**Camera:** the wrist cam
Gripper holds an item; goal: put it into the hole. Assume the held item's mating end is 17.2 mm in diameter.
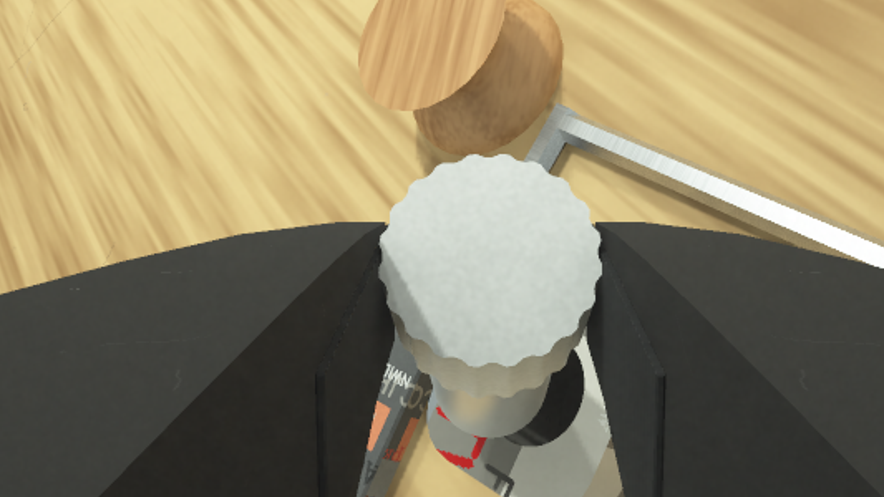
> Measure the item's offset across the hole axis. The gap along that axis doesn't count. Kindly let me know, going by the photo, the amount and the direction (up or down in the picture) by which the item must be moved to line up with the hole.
Up, 1.2 mm
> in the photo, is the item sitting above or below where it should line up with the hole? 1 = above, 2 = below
2
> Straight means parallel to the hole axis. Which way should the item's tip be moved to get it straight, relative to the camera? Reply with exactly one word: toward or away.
toward
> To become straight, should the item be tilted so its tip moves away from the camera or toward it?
It should be tilted so its tip moves toward the camera.
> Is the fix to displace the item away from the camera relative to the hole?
No
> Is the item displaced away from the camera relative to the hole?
Yes
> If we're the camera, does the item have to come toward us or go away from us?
toward us
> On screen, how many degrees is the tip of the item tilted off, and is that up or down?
11°, down
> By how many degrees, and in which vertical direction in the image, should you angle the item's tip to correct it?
11° up
